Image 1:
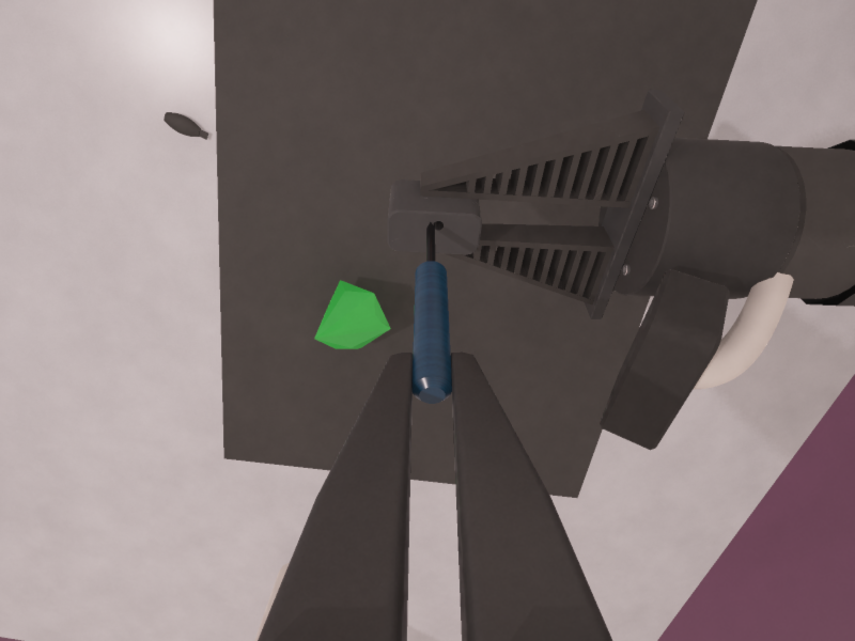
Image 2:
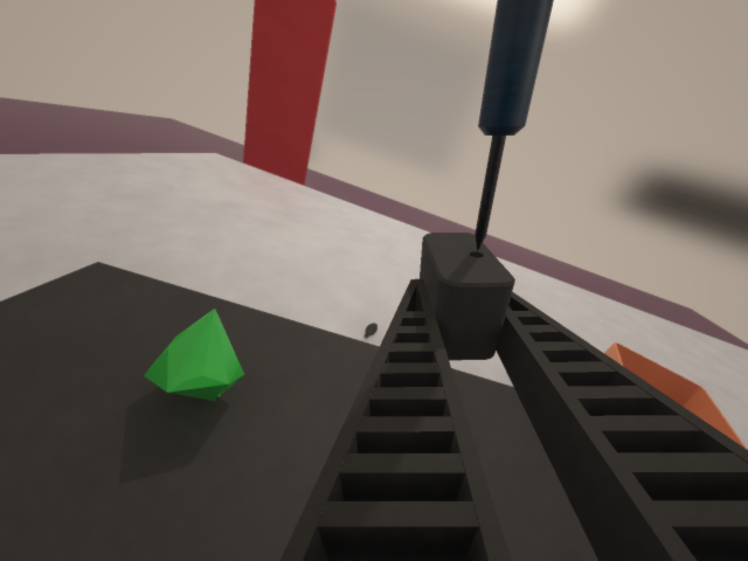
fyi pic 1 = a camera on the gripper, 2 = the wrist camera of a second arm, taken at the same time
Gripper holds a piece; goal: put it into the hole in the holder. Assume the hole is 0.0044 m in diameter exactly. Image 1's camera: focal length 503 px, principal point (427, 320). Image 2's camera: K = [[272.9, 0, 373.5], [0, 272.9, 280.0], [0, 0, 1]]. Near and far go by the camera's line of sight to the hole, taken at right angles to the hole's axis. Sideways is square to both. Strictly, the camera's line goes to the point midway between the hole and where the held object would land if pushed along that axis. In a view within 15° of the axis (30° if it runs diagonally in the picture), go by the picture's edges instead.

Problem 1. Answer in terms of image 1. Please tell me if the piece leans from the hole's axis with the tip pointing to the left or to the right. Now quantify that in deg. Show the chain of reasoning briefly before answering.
Tip at (430, 222)
50 mm back along its center line: (431, 302)
If it were straight, that would be at (431, 302)
The difference has a component of 0.0 px to the left
At about 2.99 px/mm, that's 0.0 / 2.99 = 0.0 mm
Its rear end leans asin(0.0 / 50) = 0° that way
So: 0 degrees
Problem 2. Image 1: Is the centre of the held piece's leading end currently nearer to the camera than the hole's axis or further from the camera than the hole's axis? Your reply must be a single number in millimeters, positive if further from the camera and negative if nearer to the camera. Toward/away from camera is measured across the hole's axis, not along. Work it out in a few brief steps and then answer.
Image 1: tip at (430, 222), hole at (438, 225)
Image 2: tip at (477, 249), hole at (476, 254)
Let g be the gap along the axis, d the offset away from image 1's camera, and s the offset to the right in image 1
s ≈ -3.2 mm
In image 1 it looks -1.4 mm out along the axis: 0.53 g + 0.85 d + 0.01 s = -1.4
In image 2 it looks 1.5 mm out along the axis: 0.92 g - 0.18 d - 0.35 s = 1.5
Solving: g = 0.1 mm, d = -1.7 mm
So: -1.7
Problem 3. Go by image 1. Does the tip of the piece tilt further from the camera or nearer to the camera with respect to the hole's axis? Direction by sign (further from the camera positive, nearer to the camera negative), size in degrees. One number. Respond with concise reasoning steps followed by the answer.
Tip at (430, 222)
50 mm back along its center line: (431, 302)
If it were straight, that would be at (431, 302)
The difference has a component of 0.0 px further from the camera
At about 2.27 px/mm, that's 0.0 / 2.27 = 0.0 mm
Its rear end leans asin(0.0 / 50) = 0° that way
So: 0
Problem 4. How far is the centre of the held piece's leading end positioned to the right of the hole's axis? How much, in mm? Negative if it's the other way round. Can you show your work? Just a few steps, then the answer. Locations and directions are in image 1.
Tip at (430, 222), hole at (438, 225)
Gap along the axis ≈ 0.1 mm
Pushed straight in, it lands at (430, 222)
Its miss has a component of 7.7 px to the left
Scale that way ≈ 2.44 px/mm
Offset = 7.7 / 2.44 = 3.2 mm
So: -3.2
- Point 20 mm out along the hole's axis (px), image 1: (439, 253)
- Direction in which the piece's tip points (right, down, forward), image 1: [0.00, -0.68, 0.73]
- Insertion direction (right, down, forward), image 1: [0.00, -0.68, 0.73]
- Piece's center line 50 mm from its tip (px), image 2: (515, 47)
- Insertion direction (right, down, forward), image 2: [0.01, 0.87, 0.50]
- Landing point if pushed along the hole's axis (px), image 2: (477, 250)
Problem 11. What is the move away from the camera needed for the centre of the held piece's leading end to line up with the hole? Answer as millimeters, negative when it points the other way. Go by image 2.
-3.6
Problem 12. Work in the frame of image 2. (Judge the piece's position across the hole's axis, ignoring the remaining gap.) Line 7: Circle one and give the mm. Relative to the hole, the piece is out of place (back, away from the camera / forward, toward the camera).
Back, away from the camera, 3.6 mm
